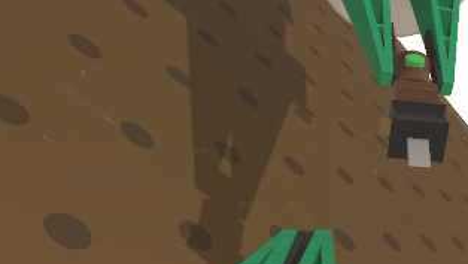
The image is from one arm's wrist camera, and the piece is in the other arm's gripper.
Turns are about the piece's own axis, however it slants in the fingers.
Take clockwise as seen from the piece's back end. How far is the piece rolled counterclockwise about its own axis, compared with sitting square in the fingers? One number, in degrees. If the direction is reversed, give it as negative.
-6
